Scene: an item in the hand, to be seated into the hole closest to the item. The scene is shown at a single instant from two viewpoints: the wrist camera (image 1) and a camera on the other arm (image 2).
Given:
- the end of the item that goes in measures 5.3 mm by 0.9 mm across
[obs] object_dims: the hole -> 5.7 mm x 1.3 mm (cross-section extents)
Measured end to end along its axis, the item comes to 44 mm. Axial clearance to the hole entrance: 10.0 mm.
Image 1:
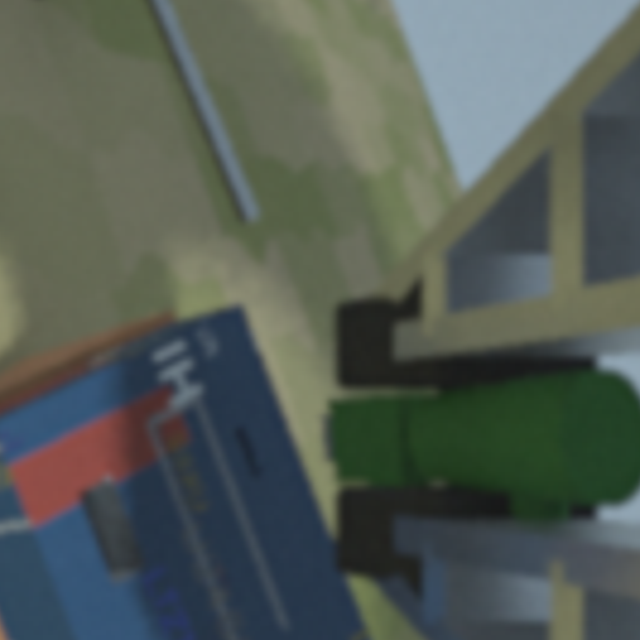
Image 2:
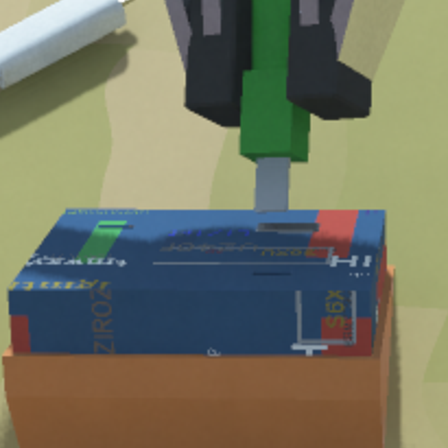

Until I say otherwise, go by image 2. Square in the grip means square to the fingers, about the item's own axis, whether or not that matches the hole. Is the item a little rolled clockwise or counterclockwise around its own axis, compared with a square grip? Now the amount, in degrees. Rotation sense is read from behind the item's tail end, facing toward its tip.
Hard to tell from this view: probably between 11° clockwise and 20° counterclockwise. A closer look or another angle would help.

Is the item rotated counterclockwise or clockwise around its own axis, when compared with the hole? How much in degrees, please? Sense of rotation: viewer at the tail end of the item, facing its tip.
Unclear from this view: somewhere between 32° clockwise and 2° clockwise. I'd look again from closer, or from another side.

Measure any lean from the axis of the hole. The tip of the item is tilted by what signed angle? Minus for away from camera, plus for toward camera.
+28°

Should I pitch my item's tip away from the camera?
Yes.

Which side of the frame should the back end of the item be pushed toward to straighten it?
Left
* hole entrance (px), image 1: (249,452)
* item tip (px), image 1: (327,437)
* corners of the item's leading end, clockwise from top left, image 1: (320,413), (329,413), (333,462), (324,462)
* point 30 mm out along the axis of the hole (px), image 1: (512,406)
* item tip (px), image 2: (270,211)
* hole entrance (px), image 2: (272,273)
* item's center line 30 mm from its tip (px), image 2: (280,23)
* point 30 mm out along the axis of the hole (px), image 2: (265,83)
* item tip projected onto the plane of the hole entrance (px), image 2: (272,273)
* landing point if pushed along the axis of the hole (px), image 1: (249,451)

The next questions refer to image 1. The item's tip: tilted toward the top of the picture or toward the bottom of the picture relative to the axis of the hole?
up

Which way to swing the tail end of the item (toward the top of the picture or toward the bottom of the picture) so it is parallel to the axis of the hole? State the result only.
up
